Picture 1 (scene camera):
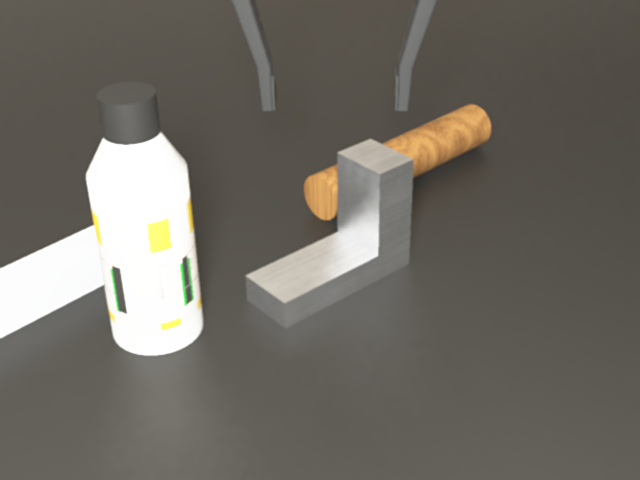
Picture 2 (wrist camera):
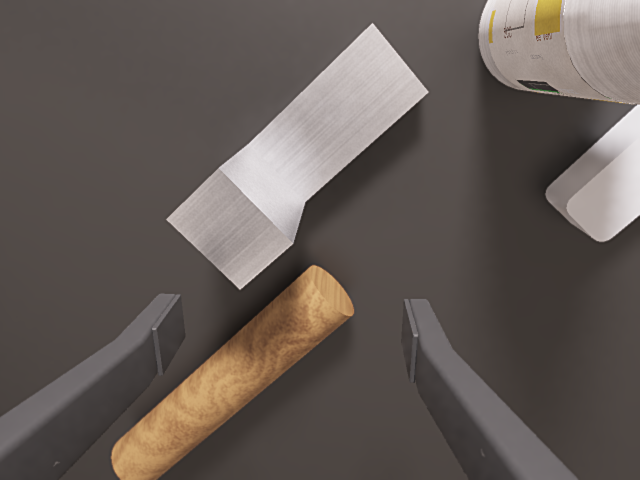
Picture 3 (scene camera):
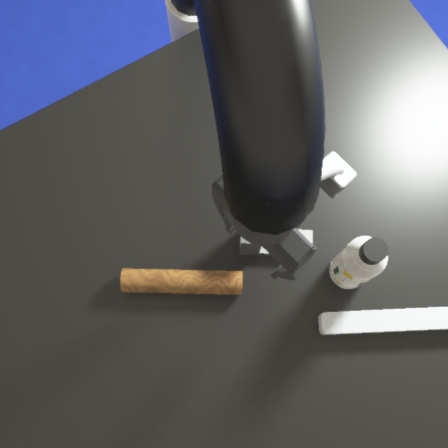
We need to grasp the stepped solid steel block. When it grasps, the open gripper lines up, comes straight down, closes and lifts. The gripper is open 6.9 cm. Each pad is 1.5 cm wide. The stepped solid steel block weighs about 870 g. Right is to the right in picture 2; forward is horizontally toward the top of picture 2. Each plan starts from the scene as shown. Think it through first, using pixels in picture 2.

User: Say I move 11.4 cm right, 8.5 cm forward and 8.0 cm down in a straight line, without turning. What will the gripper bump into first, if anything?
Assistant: Path of the gripper's tip: (291, 318) to (591, 39)
Height above the table: 9.4 cm to 1.3 cm
After 4.5 cm, a finger hits the stepped solid steel block at (287, 246).
Answer: The stepped solid steel block

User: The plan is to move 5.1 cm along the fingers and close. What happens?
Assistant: Open fingertips: (222, 255) and (387, 258)
Their height above the table: 4.3 cm
Way in: clear.
The fingers overlap it by 2.9 cm from their tips.
They meet a corner or a slope.
That's too steep for friction to hold.
Answer: It slips out as the fingers close.
